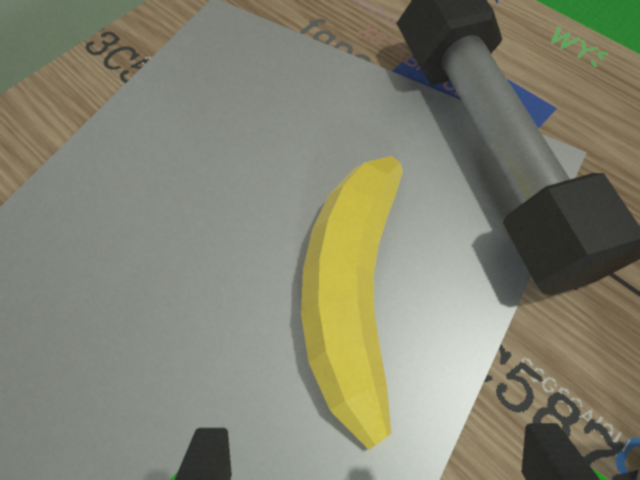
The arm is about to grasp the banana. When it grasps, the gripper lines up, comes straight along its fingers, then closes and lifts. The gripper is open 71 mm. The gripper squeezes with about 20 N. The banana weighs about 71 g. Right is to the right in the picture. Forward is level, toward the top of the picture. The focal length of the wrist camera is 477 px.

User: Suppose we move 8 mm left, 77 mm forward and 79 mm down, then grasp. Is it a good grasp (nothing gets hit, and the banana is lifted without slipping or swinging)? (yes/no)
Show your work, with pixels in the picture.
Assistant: Open fingertips: [259, 276] and [412, 273]
Their height above the table: 12 mm
Way in: clear.
The fingers overlap it by 26 mm from their tips.
Width at the pads: 33 mm
Once gripped, the pads press on it about 10° from head-on.
Weight: about 71 g
Center of mass: [349, 275]
The pads can hold that.
Answer: yes

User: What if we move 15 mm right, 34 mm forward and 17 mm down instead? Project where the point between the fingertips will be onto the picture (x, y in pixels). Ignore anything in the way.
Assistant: [413, 331]

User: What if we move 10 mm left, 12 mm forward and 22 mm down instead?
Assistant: [333, 408]
